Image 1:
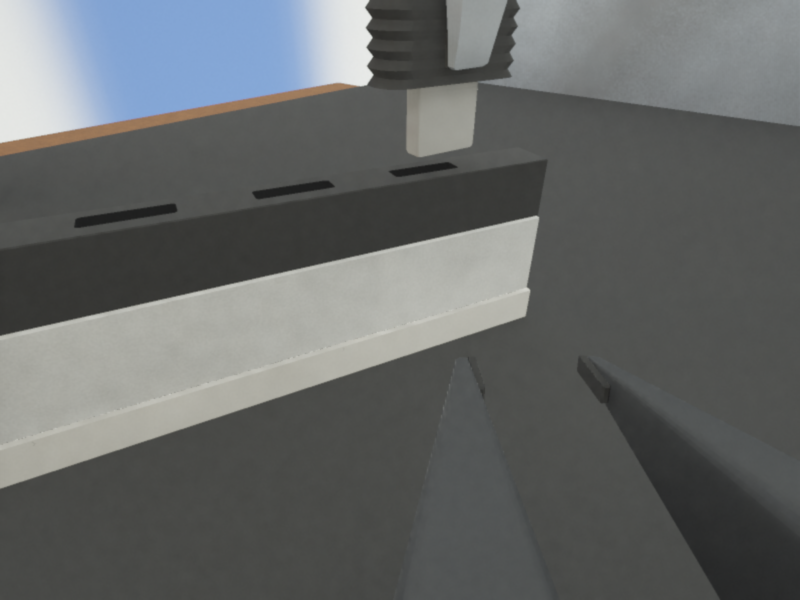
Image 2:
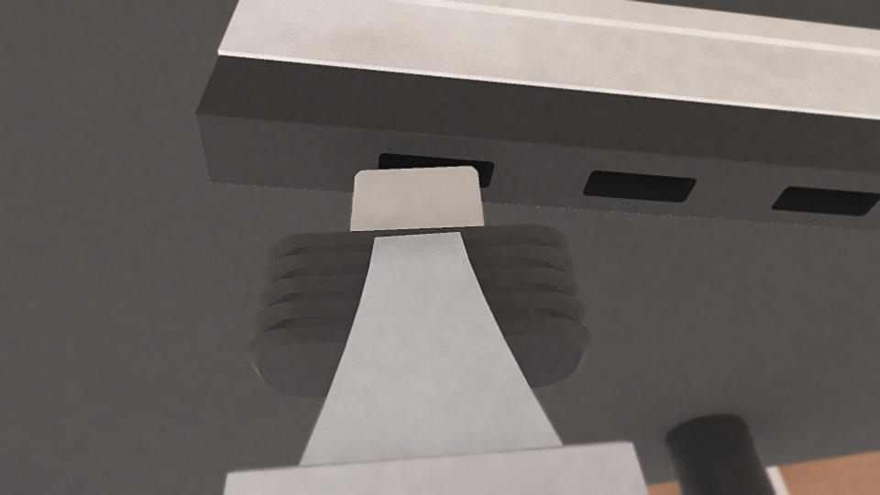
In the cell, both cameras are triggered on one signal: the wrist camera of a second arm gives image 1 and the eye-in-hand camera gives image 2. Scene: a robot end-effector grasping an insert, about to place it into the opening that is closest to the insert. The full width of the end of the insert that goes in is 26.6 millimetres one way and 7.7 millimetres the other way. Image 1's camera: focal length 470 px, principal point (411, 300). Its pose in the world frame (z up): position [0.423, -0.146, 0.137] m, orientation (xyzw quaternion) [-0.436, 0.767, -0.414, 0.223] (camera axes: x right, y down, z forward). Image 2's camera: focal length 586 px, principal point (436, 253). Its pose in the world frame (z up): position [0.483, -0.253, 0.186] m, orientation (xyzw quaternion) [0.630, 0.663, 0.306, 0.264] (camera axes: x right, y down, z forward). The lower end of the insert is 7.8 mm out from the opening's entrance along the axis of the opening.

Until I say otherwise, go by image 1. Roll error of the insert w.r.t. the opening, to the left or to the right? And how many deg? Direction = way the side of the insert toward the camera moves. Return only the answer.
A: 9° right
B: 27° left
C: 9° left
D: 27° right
A
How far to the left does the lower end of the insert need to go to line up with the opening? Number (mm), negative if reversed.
+6
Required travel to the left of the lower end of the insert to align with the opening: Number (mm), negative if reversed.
+6
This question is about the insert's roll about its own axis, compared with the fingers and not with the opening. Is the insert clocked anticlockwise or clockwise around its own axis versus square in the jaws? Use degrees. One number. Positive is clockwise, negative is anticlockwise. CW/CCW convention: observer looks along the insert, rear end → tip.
0
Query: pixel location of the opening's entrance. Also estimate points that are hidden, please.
(423, 169)
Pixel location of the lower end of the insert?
(440, 149)
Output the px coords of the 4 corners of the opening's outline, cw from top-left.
(387, 170), (448, 161), (459, 167), (396, 177)
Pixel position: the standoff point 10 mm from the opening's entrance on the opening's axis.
(424, 142)
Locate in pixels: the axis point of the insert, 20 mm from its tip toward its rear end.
(443, 91)
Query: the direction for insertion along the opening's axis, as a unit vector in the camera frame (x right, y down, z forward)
[-0.02, 0.83, 0.56]
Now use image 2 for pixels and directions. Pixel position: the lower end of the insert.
(416, 181)
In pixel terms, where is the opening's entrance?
(435, 171)
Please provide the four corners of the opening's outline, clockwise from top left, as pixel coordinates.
(379, 152), (495, 162), (488, 188), (377, 179)
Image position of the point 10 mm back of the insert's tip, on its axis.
(417, 212)
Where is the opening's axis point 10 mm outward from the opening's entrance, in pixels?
(437, 199)
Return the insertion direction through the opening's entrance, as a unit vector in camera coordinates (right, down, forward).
[-0.04, -0.74, 0.67]
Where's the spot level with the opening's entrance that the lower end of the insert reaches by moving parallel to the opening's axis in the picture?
(416, 158)
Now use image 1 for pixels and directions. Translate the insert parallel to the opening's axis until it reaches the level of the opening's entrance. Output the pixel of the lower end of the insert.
(439, 169)
